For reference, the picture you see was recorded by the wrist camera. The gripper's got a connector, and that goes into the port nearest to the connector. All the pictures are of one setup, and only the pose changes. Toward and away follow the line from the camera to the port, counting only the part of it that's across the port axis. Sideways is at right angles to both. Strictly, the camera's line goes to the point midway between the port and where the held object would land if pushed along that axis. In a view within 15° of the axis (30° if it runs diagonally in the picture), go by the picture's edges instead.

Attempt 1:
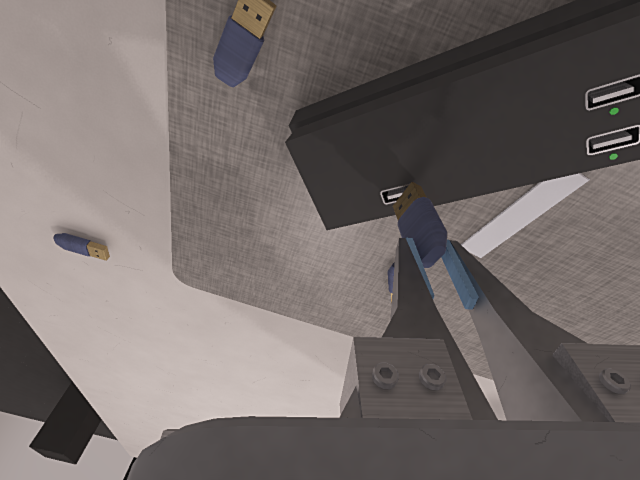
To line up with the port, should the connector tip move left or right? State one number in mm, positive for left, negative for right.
3

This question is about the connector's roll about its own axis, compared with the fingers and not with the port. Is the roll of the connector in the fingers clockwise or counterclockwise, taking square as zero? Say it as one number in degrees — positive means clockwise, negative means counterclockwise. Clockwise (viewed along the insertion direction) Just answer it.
25

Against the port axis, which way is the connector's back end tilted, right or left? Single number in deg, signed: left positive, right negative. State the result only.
-14

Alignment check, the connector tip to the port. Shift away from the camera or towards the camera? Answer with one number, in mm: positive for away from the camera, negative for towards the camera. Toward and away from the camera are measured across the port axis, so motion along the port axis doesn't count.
1

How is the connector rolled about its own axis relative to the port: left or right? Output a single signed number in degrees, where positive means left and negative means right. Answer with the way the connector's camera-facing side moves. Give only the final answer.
37

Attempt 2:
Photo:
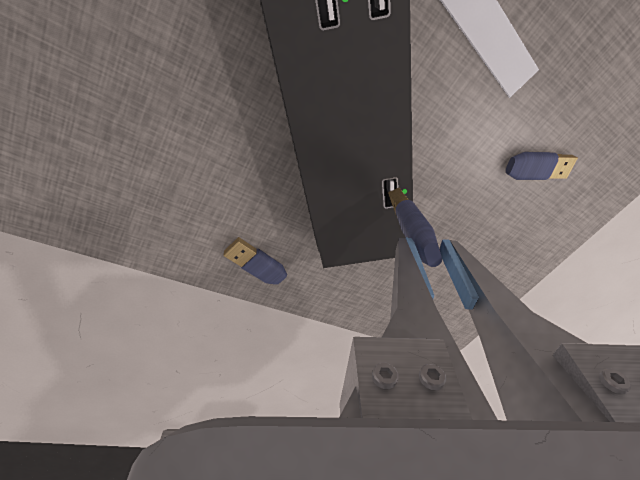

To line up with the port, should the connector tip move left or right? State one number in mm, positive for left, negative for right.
1

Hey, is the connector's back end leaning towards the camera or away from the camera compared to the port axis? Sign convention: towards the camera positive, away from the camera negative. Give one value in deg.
4

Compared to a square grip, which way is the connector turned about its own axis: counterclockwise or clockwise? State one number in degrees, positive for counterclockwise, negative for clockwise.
27

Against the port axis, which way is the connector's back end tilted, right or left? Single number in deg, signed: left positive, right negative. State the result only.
-7

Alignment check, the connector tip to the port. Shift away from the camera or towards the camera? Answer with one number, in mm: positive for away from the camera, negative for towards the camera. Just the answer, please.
1

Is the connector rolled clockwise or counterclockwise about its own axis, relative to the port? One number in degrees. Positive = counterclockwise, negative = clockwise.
13

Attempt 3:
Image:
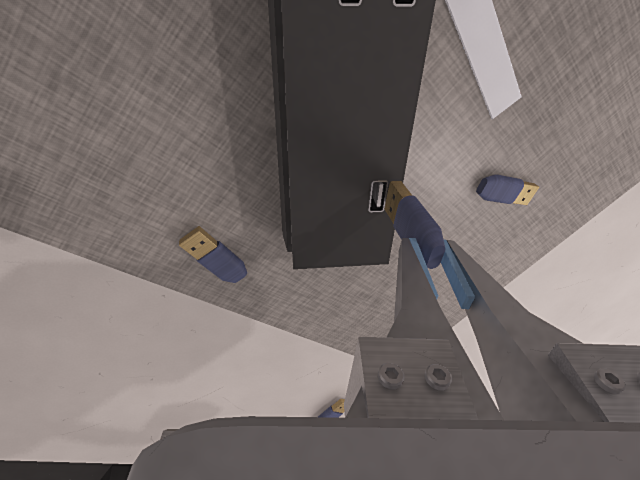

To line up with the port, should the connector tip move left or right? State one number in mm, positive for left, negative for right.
5

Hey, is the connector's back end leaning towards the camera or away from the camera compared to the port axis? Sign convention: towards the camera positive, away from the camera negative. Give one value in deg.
-4

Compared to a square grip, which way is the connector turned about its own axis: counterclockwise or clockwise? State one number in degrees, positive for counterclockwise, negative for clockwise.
0

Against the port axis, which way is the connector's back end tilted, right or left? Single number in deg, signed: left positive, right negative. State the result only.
-5

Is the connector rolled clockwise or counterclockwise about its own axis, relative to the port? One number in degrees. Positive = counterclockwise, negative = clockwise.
-3

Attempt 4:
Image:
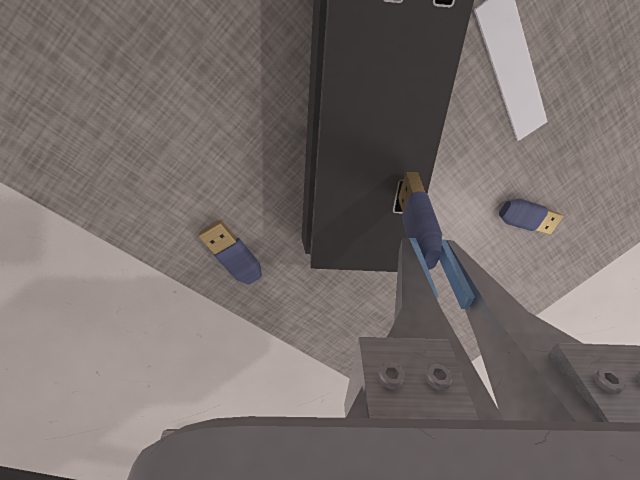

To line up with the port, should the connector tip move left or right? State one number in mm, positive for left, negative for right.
3

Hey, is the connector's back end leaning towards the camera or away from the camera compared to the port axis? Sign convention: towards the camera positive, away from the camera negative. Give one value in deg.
-14

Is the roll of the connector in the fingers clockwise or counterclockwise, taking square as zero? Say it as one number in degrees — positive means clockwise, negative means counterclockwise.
-1

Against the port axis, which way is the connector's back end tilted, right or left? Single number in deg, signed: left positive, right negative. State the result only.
9

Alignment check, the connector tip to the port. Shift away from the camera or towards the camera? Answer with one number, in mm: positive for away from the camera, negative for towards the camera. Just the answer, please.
5

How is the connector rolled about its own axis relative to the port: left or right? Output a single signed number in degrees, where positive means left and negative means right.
1

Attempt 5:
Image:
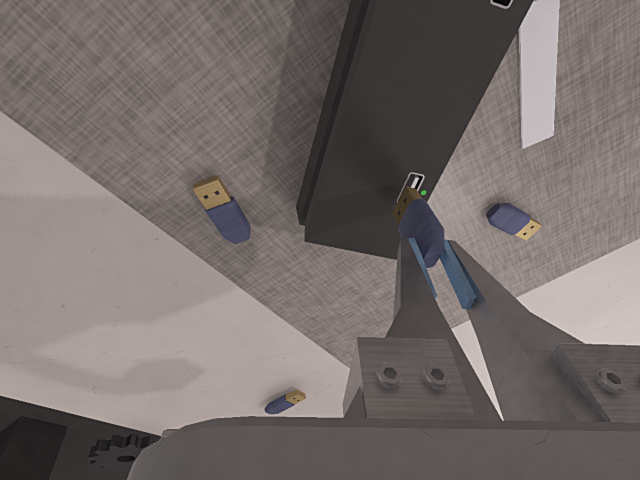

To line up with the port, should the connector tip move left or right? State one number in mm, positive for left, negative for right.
-4

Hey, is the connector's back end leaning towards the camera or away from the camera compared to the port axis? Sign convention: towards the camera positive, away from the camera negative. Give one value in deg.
4

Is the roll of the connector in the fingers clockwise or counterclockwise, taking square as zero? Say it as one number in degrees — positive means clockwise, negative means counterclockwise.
13

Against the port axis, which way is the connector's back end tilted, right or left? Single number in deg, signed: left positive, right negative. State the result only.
-4

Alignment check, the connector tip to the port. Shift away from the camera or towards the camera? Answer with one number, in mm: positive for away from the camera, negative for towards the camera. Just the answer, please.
-1

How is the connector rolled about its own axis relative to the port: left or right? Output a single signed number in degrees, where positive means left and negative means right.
-2

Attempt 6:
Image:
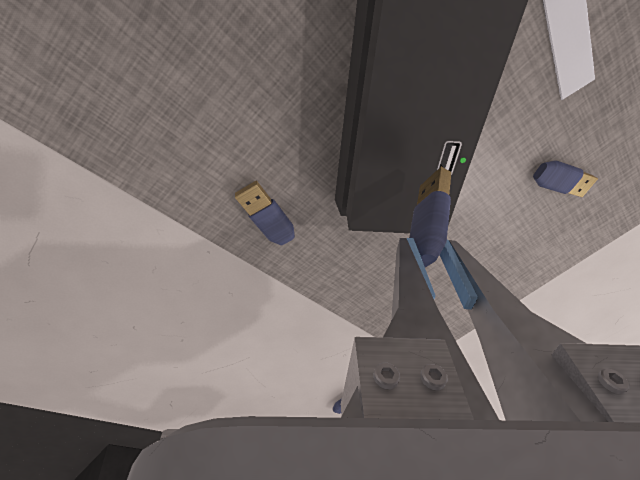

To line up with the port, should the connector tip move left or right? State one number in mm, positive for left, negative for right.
-8

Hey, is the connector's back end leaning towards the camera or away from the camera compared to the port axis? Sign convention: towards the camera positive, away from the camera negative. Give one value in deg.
-3

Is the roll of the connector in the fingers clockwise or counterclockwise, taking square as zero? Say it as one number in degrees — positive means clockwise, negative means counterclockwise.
18

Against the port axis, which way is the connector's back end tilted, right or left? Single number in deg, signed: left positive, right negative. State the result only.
25

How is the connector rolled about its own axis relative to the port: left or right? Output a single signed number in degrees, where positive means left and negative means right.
-21

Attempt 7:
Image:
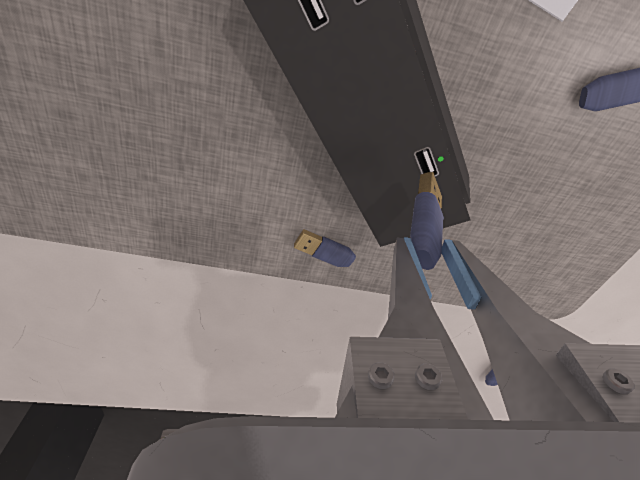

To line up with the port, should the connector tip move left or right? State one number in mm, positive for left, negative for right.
0

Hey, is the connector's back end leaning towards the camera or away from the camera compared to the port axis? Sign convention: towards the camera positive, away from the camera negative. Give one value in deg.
-2

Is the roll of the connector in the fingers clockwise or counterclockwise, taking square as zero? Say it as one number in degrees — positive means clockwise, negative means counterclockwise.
-33

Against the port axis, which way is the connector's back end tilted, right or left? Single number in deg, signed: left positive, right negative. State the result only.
10

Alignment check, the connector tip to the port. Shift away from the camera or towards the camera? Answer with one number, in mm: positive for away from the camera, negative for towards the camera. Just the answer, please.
0

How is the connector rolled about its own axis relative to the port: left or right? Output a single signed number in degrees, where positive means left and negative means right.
-1

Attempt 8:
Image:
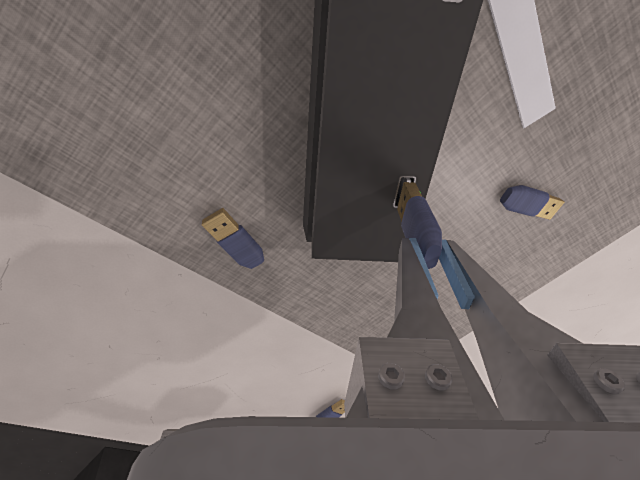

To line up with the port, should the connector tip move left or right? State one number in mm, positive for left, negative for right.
0

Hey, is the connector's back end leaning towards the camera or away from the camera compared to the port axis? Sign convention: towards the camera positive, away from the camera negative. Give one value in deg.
0

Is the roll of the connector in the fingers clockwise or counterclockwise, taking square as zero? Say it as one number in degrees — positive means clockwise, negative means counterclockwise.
0

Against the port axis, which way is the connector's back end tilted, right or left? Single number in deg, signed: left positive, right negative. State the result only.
0

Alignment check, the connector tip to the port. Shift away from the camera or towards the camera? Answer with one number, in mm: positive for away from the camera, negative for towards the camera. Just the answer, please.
0

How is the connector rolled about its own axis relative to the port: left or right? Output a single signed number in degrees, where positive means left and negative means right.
0
